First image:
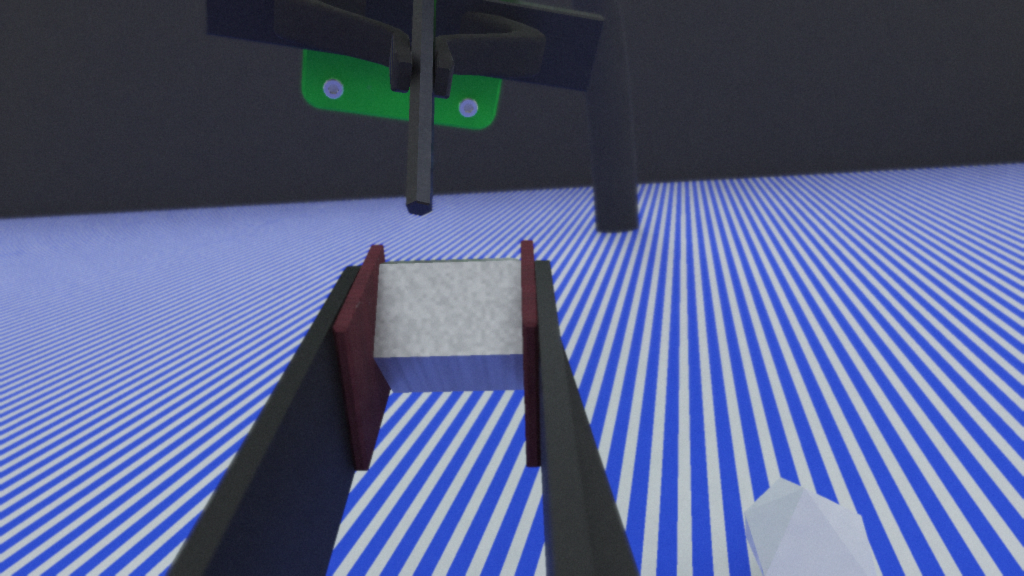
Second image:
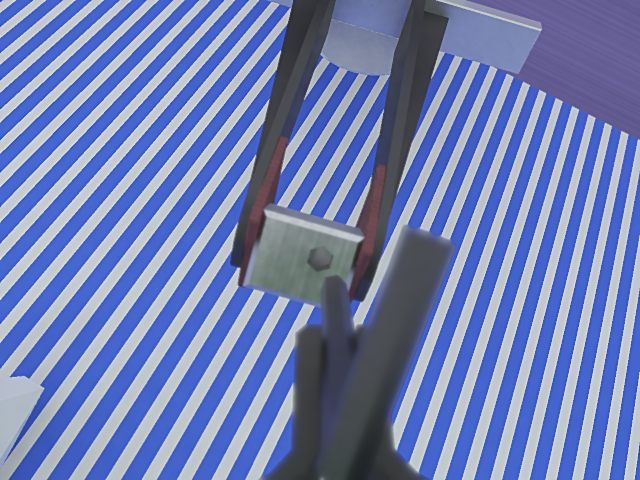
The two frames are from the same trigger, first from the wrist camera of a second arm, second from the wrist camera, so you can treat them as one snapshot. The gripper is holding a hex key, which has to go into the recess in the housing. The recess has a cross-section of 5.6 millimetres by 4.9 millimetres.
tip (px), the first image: [419, 209]
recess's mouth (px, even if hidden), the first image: [434, 275]
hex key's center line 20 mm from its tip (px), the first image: [421, 116]
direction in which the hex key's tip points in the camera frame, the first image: [0.03, 0.89, -0.45]
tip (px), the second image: [333, 286]
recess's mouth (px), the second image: [320, 259]
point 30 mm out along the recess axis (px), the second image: [318, 293]
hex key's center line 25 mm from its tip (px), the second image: [337, 330]
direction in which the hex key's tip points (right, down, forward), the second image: [0.00, -0.17, 0.99]
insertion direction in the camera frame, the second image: [0.01, -0.14, 0.99]
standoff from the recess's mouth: 1.3 cm
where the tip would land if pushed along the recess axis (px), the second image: [332, 271]
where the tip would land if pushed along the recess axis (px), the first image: [416, 281]

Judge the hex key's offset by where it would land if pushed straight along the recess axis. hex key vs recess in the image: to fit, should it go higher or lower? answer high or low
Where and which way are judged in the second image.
high

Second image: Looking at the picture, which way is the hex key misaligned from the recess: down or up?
Down

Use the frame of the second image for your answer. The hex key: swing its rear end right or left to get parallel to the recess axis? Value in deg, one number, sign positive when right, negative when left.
-1

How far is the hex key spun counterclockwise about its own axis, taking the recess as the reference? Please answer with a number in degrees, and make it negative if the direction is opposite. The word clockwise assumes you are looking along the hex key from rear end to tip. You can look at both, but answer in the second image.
-3
